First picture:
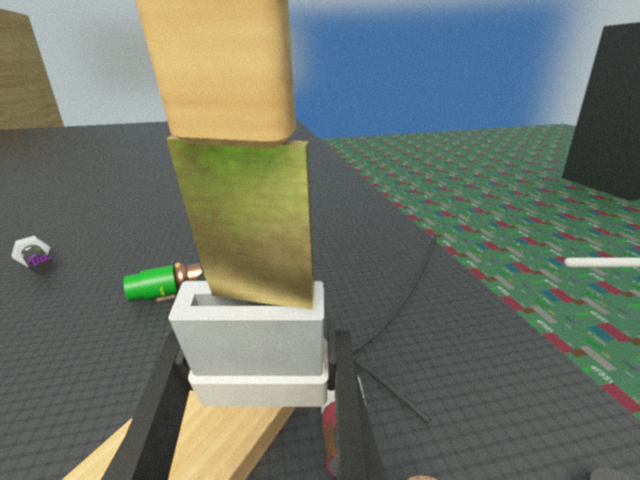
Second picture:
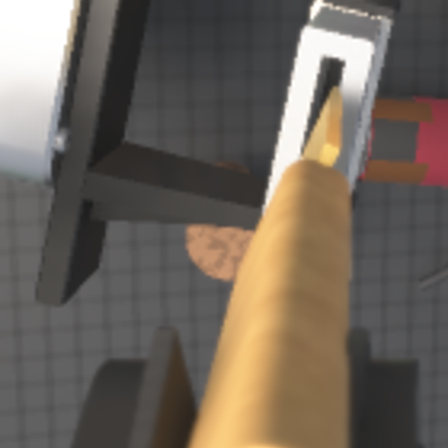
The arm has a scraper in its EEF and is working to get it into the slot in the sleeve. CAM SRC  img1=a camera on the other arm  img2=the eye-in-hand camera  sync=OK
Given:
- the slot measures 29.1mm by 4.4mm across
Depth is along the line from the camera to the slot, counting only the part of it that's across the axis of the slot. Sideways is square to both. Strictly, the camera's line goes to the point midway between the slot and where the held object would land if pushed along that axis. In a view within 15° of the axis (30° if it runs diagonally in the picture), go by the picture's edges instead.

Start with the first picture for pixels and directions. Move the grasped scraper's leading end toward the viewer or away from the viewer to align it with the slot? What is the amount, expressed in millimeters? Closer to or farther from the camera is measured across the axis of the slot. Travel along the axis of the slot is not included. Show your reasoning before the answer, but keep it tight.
The first picture: tip at (262, 301), slot at (249, 299)
The second picture: tip at (306, 153), slot at (316, 135)
Let g be the gap along the axis, d the offset away from the first picture's camera, and s the offset to the right in the first picture
s ≈ 3.0 mm
In the first picture it looks -1.0 mm out along the axis: 0.67 g + 0.75 d - 0.02 s = -1.0
In the second picture it looks -0.4 mm across the axis (right is positive): 0.89 d + 0.45 s = -0.4
Solving: g = 0.8 mm, d = -2.0 mm
Final answer: 2.0 mm away
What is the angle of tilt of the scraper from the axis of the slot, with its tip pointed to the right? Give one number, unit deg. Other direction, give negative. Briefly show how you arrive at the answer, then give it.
Tip at (262, 301)
50 mm back along its center line: (227, 89)
If it were straight, that would be at (229, 96)
The difference has a component of 0.7 px to the left
At about 6.17 px/mm, that's 0.7 / 6.17 = 0.1 mm
Its rear end leans asin(0.1 / 50) = 0° that way
Final answer: 0
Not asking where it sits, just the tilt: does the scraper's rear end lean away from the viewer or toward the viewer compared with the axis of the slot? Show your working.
If it were straight, the scraper would be seen about 41° from end-on
It's seen about 46° from end-on
Its rear end leans 46 - 41 = 5° away from the viewer, so its tip points toward the viewer
Final answer: away
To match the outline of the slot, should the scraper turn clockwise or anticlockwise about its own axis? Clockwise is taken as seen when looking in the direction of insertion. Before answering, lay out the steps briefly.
Across its tip, its midline runs from (213, 294) to (313, 308)
Matched to the slot, that would run from (209, 302) to (315, 300)
So it's rolled about 12° clockwise
Final answer: anticlockwise
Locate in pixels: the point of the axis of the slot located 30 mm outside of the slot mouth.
(230, 200)
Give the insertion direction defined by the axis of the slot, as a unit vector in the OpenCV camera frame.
[0.00, 0.77, 0.64]
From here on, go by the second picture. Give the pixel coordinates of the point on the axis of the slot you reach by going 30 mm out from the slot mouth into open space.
(293, 186)
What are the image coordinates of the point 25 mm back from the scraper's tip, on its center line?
(299, 196)
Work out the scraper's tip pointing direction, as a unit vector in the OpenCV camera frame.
[-0.08, -0.16, 0.98]
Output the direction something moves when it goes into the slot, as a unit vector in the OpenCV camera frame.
[0.00, -0.17, 0.99]
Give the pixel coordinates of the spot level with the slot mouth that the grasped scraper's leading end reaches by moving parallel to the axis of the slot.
(306, 152)
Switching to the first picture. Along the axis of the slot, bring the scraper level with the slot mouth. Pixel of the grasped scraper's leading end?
(262, 303)
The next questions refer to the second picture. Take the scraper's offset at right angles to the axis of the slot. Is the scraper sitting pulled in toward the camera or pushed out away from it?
Pushed out away from the camera, 3.5 mm.
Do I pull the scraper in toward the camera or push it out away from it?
Pull it in toward the camera, 3.5 mm.
